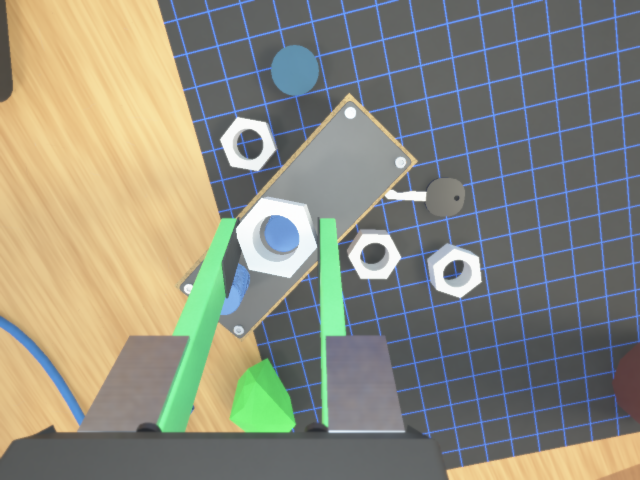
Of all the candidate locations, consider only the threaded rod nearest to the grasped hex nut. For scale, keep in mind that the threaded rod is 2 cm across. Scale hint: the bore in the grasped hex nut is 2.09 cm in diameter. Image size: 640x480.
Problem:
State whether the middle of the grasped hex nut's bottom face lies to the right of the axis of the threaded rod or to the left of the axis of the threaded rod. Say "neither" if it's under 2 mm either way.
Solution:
neither

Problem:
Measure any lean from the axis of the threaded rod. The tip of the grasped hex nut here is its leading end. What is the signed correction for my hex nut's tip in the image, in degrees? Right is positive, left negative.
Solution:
-3°

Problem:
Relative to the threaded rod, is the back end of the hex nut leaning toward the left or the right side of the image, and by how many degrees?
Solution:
Toward the left side, 3 degrees

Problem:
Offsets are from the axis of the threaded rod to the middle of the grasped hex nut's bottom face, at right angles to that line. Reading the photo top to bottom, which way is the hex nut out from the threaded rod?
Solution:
Toward the top

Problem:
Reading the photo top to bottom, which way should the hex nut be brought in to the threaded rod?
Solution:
Toward the bottom
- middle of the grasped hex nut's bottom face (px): [281, 233]
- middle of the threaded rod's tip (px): [283, 234]
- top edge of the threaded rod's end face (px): [282, 216]
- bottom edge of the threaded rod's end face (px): [283, 251]
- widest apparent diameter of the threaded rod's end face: 35 px
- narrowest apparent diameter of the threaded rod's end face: 34 px
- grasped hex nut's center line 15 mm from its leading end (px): [276, 237]
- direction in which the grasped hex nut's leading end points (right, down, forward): [0.06, -0.14, 0.99]

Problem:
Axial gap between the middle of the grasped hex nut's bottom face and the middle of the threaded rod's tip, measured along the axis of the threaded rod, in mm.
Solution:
Hard to tell from nearly end-on: roughly 9 to 31 mm. A side view would help.
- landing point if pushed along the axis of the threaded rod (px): [283, 227]
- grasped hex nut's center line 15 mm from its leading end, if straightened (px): [278, 240]
